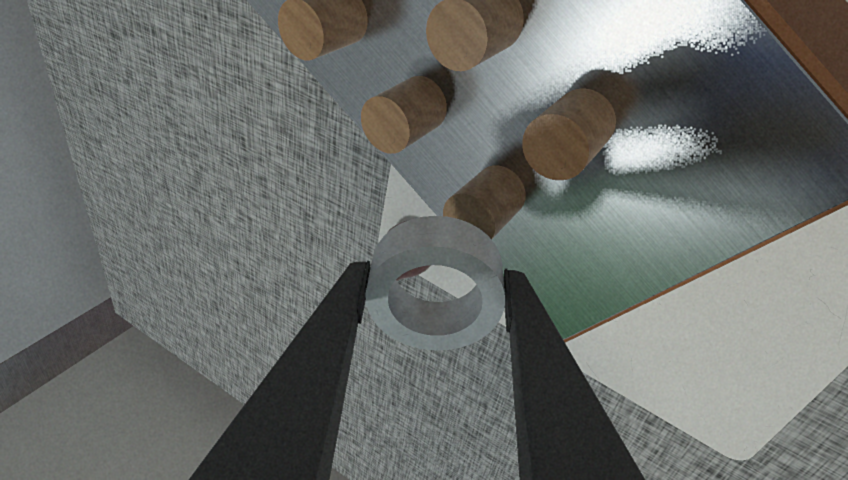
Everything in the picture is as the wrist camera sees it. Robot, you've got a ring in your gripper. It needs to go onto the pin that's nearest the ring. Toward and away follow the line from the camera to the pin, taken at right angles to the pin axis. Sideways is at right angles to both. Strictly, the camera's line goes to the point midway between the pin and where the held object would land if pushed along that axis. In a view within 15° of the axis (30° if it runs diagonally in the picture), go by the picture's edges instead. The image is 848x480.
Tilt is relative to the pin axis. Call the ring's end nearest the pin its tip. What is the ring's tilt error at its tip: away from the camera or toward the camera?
The tip is off by 16° away from the camera.
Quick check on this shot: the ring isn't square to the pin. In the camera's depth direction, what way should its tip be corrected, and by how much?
Toward the camera, 16°
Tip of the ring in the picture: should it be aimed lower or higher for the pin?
lower
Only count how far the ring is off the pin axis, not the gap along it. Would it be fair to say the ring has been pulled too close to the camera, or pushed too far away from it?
pulled
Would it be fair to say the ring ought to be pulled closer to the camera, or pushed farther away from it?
pushed
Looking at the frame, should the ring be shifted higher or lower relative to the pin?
Higher
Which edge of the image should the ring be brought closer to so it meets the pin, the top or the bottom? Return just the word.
top
